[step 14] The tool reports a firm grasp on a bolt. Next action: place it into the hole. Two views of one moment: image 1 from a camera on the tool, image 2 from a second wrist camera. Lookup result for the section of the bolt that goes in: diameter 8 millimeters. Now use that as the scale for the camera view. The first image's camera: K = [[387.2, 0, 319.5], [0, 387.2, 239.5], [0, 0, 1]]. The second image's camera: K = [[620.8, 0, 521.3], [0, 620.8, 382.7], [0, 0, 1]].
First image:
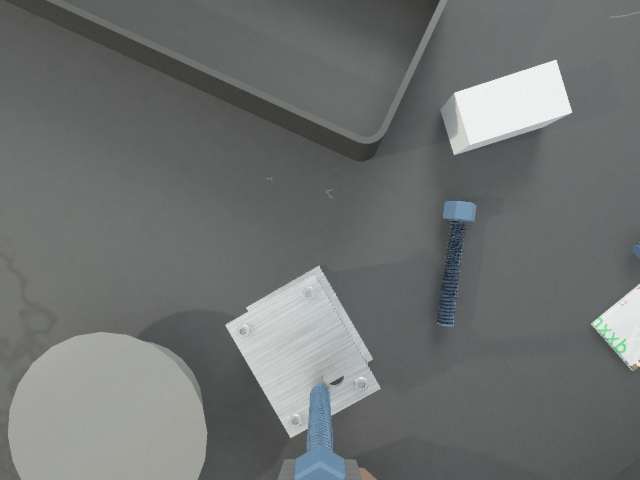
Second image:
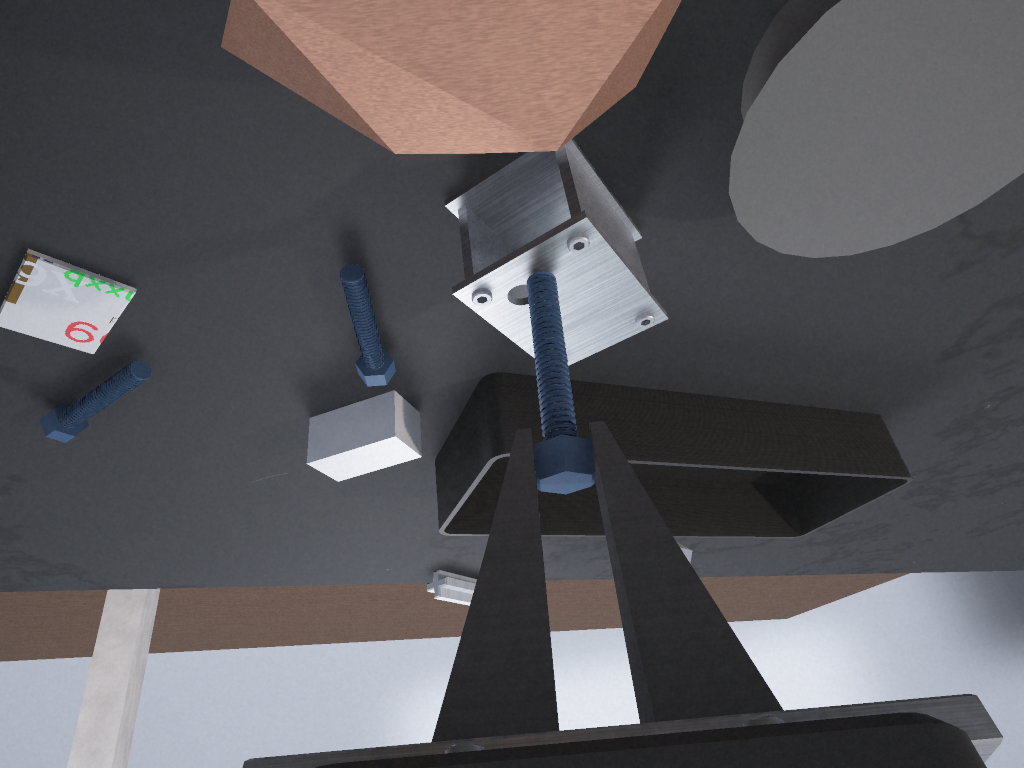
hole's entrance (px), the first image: (333, 376)
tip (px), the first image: (319, 394)
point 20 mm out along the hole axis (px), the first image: (332, 399)
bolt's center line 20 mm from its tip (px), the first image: (319, 419)
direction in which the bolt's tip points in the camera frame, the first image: [0.00, -0.02, 1.00]
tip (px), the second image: (541, 280)
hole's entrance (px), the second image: (522, 295)
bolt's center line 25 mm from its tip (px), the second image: (550, 359)
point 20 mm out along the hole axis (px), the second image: (532, 355)
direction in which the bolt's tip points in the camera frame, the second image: [-0.08, -0.84, 0.53]
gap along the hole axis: 1.5 mm
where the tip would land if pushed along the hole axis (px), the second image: (540, 276)
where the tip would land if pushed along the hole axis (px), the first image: (320, 392)
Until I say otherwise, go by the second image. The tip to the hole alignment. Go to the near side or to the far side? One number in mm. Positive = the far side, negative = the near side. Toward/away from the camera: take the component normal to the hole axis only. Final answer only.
6.0
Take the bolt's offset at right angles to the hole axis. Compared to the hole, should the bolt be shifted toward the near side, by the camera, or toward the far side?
Toward the far side, 6.0 mm.
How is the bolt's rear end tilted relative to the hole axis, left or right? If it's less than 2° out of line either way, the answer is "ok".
left
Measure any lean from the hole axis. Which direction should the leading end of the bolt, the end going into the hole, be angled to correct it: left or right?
left
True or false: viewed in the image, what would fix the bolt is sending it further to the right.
False
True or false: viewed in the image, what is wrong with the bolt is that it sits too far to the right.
True
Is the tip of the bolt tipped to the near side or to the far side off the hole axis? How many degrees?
near side, 0.2°
